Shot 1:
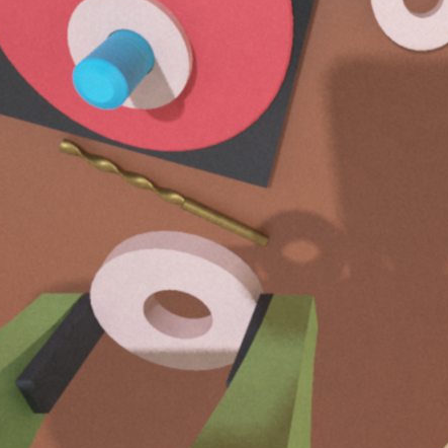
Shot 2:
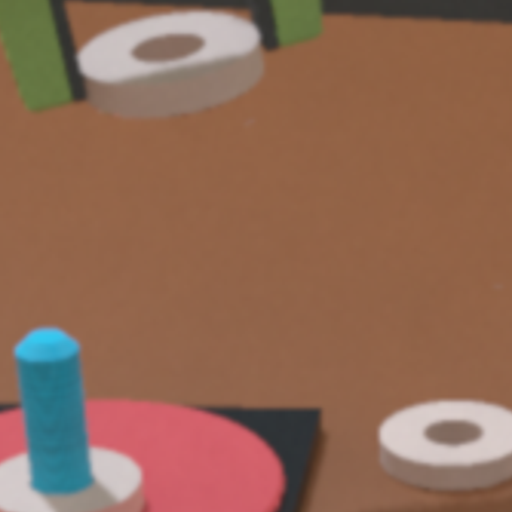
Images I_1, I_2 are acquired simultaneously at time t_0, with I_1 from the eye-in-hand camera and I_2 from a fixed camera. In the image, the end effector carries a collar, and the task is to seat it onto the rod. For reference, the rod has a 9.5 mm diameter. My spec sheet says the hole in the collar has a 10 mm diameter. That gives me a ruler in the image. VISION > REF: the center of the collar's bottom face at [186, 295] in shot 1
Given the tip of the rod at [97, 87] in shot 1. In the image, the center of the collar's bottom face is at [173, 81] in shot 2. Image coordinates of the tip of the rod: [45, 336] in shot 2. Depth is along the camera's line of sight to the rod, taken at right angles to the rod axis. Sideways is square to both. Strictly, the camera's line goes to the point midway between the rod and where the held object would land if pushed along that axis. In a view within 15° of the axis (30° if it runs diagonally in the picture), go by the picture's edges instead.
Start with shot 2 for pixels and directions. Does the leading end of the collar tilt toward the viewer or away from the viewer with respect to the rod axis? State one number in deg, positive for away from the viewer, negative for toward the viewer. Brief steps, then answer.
Leading end at [173, 81]
10 mm back along its center line: [160, 7]
If it were straight, that would be at [168, 5]
The difference has a component of 1.5 px toward the viewer
At about 2.18 px/mm, that's 1.5 / 2.18 = 0.7 mm
Its rear end leans asin(0.7 / 10) = 4° that way, so its leading end points away from the viewer
Answer: 4
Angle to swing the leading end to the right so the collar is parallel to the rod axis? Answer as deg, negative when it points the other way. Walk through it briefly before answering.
Leading end at [173, 81]
10 mm back along its center line: [160, 7]
If it were straight, that would be at [168, 5]
The difference has a component of 7.4 px to the left
At about 7.68 px/mm, that's 7.4 / 7.68 = 1.0 mm
Its rear end leans asin(1.0 / 10) = 6° that way, so its leading end points to the right
Answer: -6
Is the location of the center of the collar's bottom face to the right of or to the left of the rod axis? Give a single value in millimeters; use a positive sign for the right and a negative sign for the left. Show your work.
Leading end at [173, 81], rod at [45, 336]
Gap along the axis ≈ 41.1 mm
Pushed straight on, it lands at [196, 370]
Its miss has a component of 147.1 px to the right
Scale that way ≈ 6.93 px/mm
Offset = 147.1 / 6.93 = 21.2 mm
Answer: 21.2
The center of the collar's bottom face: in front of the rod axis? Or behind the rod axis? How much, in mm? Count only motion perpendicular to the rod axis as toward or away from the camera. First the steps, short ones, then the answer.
Shot 2: leading end at [173, 81], rod at [45, 336]
Shot 1: leading end at [186, 295], rod at [97, 87]
Let g be the gap along the axis, d the offset away from shot 2's camera, and s the offset to the right in shot 2
s ≈ 21.2 mm
In shot 2 it looks 31.5 mm out along the axis: 0.92 g + 0.38 d - 0.01 s = 31.5
In shot 1 it looks 15.4 mm out along the axis: 0.44 g - 0.65 d - 0.62 s = 15.4
Solving: g = 41.1 mm, d = -16.1 mm
Answer: 16.1 mm in front
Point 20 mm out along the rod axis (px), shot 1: [59, 127]
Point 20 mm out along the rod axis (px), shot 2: [30, 204]
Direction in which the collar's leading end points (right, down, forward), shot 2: [0.11, 0.77, 0.63]
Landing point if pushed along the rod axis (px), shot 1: [222, 178]
